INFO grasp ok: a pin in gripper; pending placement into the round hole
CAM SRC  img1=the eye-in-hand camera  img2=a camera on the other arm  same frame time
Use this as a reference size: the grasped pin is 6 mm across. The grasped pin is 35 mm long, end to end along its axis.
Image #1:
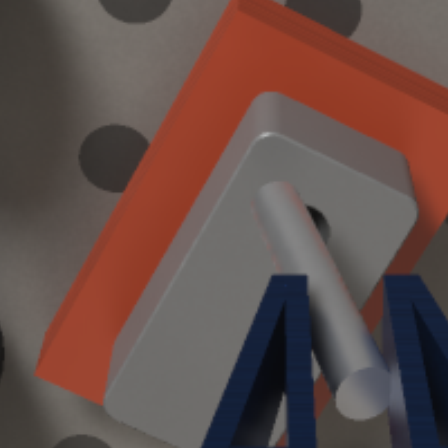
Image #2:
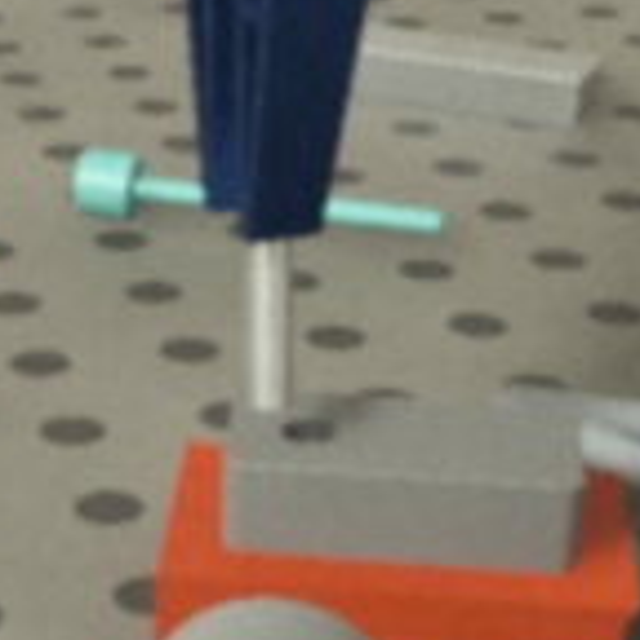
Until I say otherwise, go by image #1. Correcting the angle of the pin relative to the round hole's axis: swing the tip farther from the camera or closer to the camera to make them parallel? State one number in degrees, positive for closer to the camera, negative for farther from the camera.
-4
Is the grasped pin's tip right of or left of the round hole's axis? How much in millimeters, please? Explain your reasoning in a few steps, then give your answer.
Tip at (275, 203), round hole at (299, 232)
Gap along the axis ≈ 6.4 mm
Pushed straight in, it lands at (275, 179)
Its miss has a component of 22.3 px left
Scale that way ≈ 8.21 px/mm
Offset = 22.3 / 8.21 = 2.7 mm
So: 2.7 mm left
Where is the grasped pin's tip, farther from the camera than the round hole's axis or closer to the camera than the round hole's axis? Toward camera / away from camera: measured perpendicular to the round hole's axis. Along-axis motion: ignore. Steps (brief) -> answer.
Image #1: tip at (275, 203), round hole at (299, 232)
Image #2: tip at (269, 404), round hole at (308, 431)
Let g be the gap along the axis, d the offset away from image #1's camera, and s the offset to the right in image #1
s ≈ -2.7 mm
In image #1 it looks -3.3 mm out along the axis: 0.48 g + 0.88 d + 0.01 s = -3.3
In image #2 it looks 3.1 mm out along the axis: 0.89 g + 0.21 d + 0.39 s = 3.1
Solving: g = 6.4 mm, d = -7.2 mm
So: Closer
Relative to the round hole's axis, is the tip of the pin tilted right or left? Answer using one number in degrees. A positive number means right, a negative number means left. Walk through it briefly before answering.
Tip at (275, 203)
30 mm back along its center line: (351, 363)
If it were straight, that would be at (277, 350)
The difference has a component of 74.2 px right
At about 10.33 px/mm, that's 74.2 / 10.33 = 7.2 mm
Its back end leans asin(7.2 / 30) = 14° that way, so its tip points left
So: -14
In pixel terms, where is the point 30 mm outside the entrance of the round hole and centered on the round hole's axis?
(305, 376)
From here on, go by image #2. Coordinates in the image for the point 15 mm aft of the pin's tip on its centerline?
(269, 288)
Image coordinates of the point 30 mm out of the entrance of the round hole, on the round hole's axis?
(320, 217)
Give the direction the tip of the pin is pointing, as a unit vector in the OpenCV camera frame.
[0.01, 0.98, 0.18]
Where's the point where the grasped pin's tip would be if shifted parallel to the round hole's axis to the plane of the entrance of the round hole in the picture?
(267, 448)
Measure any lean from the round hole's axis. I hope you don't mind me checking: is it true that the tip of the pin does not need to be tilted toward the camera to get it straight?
Yes
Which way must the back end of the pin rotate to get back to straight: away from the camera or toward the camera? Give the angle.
Toward the camera, 14°
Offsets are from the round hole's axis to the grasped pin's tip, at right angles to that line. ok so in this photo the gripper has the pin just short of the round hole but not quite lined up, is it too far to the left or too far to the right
too far to the left
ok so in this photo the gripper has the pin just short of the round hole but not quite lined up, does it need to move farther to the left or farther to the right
farther to the right
